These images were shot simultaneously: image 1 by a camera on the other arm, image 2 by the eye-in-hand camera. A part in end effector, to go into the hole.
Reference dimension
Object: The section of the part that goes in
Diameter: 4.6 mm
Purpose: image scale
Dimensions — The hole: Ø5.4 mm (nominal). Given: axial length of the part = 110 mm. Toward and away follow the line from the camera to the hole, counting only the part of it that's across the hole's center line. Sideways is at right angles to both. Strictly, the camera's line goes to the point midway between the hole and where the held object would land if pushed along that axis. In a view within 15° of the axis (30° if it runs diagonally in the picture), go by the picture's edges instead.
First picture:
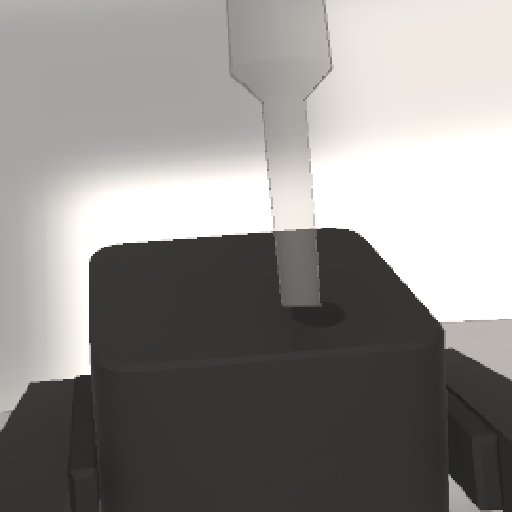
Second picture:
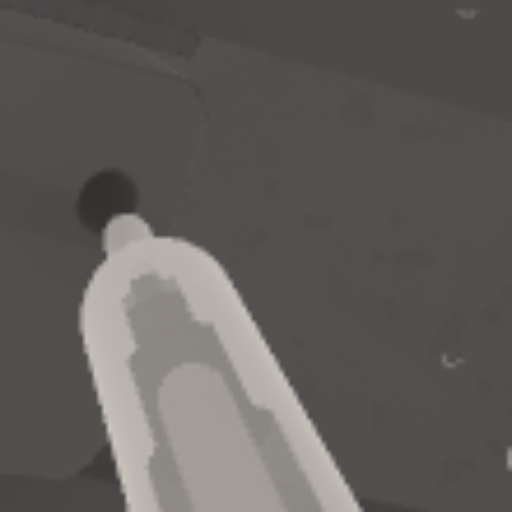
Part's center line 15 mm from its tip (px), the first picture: (287, 147)
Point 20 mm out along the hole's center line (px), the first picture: (308, 109)
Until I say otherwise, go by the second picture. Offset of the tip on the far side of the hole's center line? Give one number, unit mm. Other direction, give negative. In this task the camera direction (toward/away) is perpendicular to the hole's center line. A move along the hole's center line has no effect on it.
2.2
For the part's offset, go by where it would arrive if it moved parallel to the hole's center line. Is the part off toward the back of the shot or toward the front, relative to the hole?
Toward the back
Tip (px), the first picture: (301, 306)
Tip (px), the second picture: (127, 238)
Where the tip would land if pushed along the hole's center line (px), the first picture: (302, 323)
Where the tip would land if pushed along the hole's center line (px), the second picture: (116, 229)
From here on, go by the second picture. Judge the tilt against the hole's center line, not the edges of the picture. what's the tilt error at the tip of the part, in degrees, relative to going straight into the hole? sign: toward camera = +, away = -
-25.5°
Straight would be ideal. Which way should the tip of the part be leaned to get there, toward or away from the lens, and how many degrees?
Toward the lens, 25.5°
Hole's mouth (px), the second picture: (107, 202)
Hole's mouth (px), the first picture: (317, 313)
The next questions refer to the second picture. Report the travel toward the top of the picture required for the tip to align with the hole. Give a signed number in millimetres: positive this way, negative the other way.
1.2
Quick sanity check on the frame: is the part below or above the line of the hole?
Below
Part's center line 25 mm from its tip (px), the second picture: (163, 327)
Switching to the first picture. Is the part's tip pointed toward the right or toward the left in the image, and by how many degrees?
Toward the right, 2.6°
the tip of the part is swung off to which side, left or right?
right
